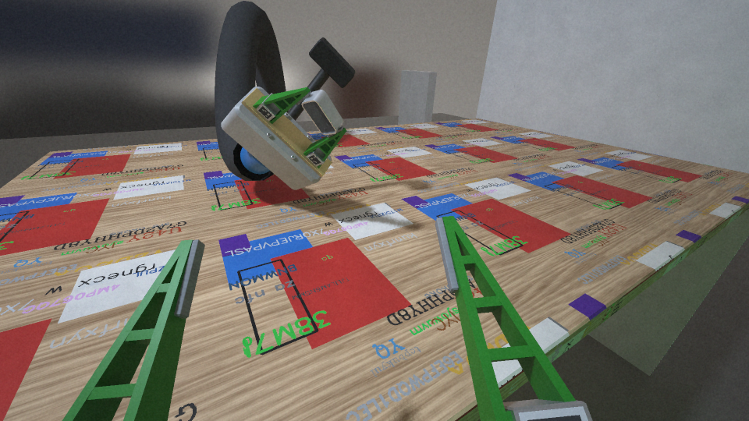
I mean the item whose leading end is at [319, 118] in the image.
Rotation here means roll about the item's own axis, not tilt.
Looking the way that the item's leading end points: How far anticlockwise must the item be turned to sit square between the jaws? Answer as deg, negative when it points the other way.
-16.0
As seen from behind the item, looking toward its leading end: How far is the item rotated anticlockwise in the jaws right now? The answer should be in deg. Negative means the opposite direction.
16.0
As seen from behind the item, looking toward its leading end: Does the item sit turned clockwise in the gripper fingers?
no
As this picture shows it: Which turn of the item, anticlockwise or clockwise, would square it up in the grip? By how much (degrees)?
anticlockwise, 16.0°
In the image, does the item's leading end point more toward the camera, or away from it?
toward
